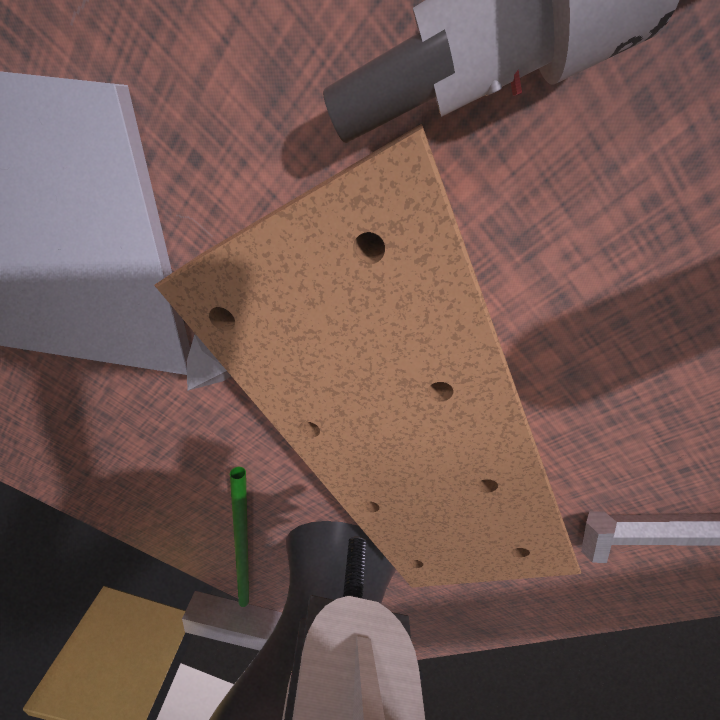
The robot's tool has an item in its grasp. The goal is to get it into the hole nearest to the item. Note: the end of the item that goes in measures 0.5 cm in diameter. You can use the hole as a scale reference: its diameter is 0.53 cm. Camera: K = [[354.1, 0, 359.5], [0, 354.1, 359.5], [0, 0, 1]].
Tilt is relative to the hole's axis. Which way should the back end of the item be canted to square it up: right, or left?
It should be canted left.
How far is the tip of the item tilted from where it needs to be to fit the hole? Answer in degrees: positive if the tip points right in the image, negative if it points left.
-3°
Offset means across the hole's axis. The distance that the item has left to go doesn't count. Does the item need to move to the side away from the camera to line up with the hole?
No
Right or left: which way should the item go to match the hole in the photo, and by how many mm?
Right, 2.2 mm
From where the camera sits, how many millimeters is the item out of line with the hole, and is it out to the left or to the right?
2.2 mm, to the left
